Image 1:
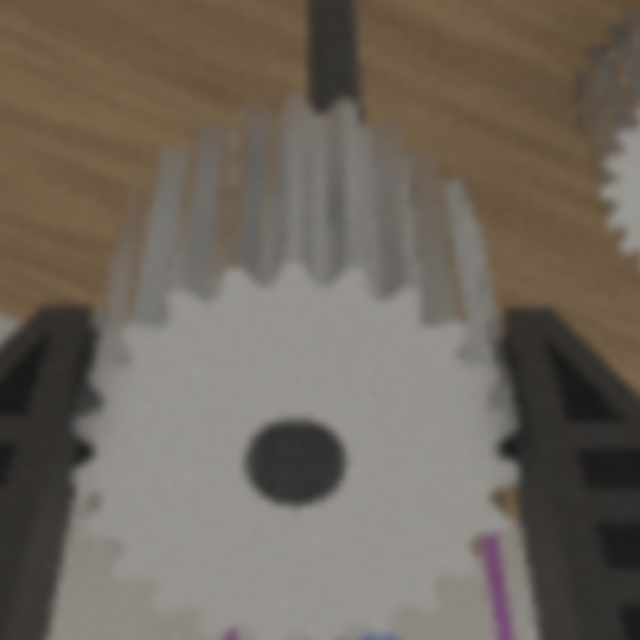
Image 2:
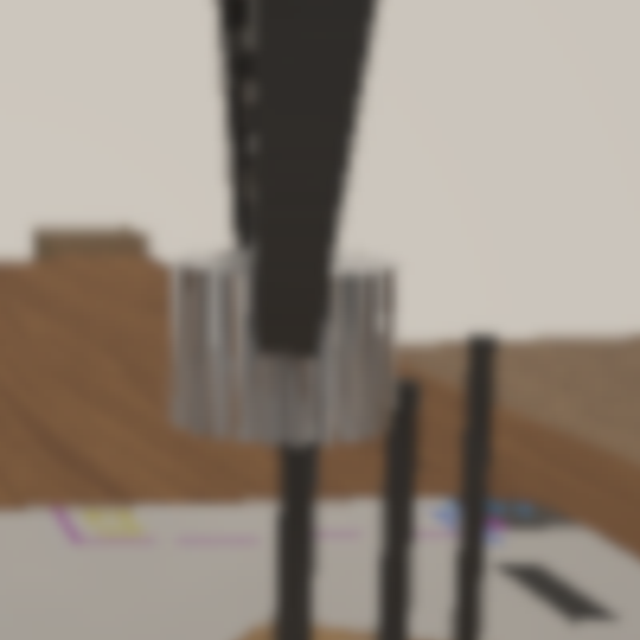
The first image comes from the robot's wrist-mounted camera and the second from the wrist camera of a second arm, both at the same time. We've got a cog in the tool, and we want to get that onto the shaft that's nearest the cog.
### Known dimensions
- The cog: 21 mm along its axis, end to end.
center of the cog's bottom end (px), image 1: (298, 263)
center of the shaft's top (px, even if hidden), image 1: (341, 273)
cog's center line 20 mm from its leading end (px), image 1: (295, 451)
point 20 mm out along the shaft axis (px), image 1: (347, 456)
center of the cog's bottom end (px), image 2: (279, 422)
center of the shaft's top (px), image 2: (299, 441)
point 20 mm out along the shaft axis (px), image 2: (304, 291)
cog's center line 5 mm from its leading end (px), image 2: (280, 384)
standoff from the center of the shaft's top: 3.3 mm
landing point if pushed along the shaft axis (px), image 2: (278, 446)
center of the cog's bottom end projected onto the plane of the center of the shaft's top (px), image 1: (298, 238)
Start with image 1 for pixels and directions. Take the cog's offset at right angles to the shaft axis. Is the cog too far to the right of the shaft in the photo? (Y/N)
N
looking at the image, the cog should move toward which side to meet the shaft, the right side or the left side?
the right side
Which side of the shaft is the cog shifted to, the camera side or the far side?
The camera side, 3.1 mm.
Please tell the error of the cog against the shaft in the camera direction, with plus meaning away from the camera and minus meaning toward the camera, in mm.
-3.1 mm
